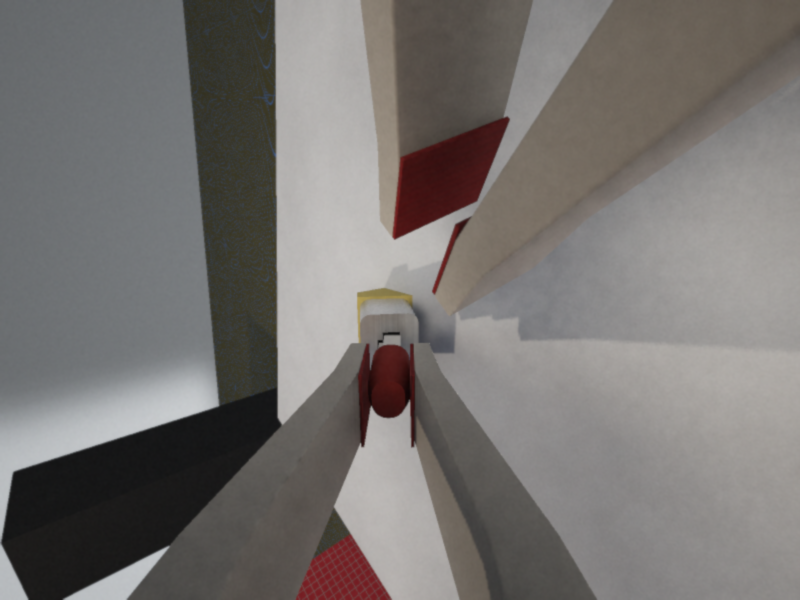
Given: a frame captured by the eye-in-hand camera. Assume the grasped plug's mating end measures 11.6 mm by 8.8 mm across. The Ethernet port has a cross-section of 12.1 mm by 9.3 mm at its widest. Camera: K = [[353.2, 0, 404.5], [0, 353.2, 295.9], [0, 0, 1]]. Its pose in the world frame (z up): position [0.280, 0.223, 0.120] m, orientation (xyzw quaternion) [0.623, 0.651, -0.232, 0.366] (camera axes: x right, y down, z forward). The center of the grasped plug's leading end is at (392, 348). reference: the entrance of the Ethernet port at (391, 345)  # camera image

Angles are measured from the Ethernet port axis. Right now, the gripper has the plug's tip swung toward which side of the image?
Right
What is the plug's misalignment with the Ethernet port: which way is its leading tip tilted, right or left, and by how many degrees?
Right, 7 degrees
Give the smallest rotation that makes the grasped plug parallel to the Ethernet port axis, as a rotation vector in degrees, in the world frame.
[-7, -1, 2]
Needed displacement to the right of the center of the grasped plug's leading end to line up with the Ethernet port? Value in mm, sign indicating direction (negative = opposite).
-0.2
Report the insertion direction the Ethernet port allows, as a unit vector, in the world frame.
[-0.05, -0.84, -0.54]
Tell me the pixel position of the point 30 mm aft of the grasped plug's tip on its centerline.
(389, 386)
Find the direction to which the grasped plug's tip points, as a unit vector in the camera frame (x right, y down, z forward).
[0.00, -0.27, 0.96]
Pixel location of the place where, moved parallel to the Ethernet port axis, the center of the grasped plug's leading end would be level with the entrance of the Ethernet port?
(391, 345)
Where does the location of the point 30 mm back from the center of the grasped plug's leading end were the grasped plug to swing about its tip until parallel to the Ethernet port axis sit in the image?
(400, 383)
